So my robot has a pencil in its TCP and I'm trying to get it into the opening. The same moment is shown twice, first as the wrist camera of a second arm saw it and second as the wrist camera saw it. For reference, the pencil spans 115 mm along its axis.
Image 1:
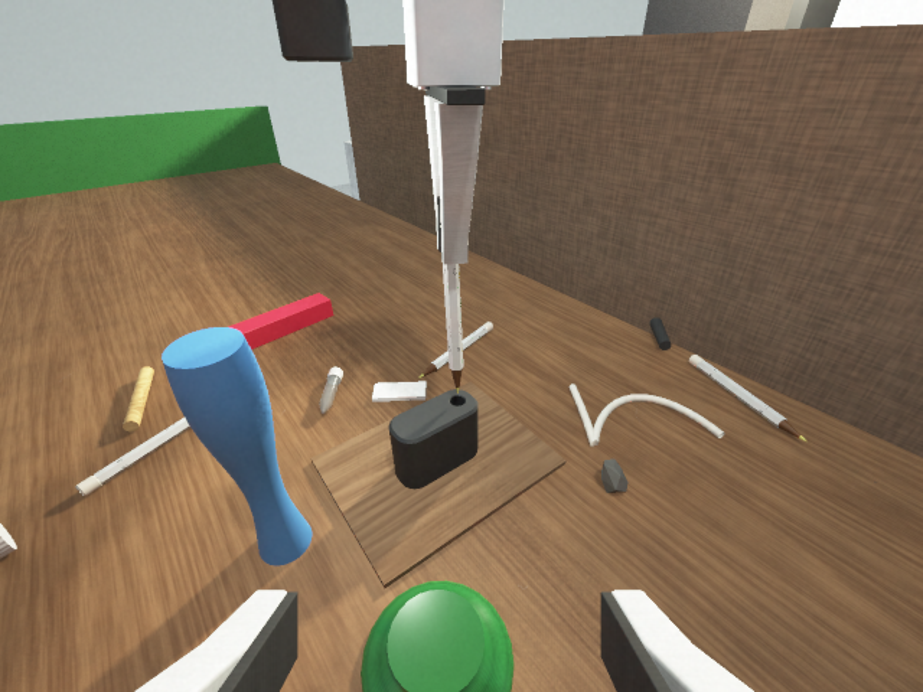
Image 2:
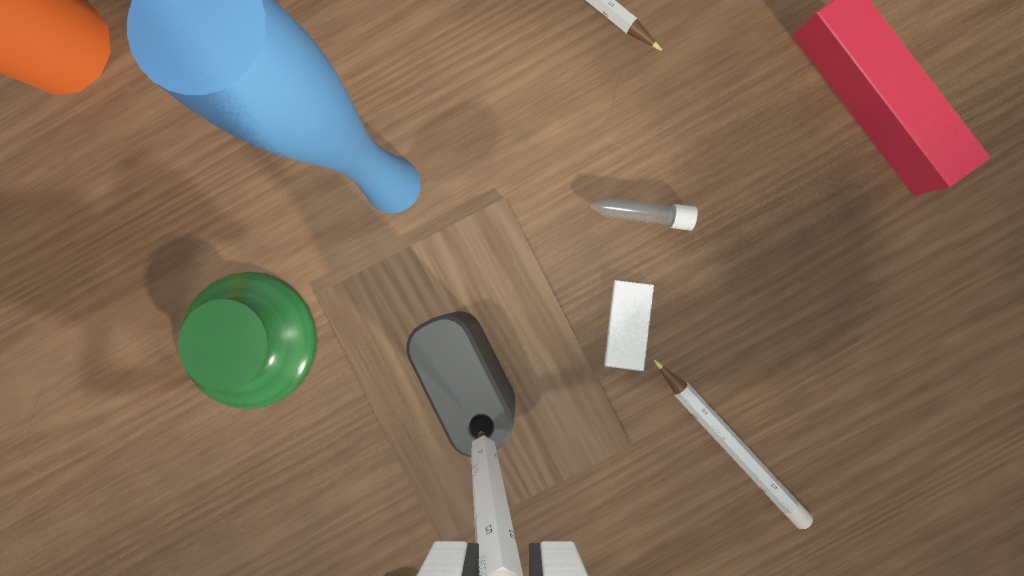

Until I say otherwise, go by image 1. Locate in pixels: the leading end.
[457, 393]
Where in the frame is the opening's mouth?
[457, 400]
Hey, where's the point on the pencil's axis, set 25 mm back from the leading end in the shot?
[456, 361]
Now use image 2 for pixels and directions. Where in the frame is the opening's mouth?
[480, 427]
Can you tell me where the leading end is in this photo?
[480, 432]
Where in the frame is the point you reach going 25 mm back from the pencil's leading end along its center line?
[483, 452]
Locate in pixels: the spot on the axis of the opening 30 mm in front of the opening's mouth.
[472, 451]
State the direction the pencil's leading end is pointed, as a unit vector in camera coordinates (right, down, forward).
[-0.12, 0.03, 0.99]
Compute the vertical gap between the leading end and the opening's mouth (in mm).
6.1
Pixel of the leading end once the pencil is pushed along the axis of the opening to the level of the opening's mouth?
[482, 428]
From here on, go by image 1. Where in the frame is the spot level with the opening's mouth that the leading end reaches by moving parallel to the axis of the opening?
[458, 399]
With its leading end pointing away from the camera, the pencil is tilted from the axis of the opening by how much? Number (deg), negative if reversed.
-8
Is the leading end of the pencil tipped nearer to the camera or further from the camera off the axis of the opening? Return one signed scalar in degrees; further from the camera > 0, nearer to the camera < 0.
-8
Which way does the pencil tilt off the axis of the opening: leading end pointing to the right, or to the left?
Right
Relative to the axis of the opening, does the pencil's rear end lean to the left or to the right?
Left
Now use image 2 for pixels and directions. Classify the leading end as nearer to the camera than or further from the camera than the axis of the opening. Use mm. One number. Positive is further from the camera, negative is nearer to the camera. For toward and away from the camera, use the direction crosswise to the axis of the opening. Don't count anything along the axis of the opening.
0.2
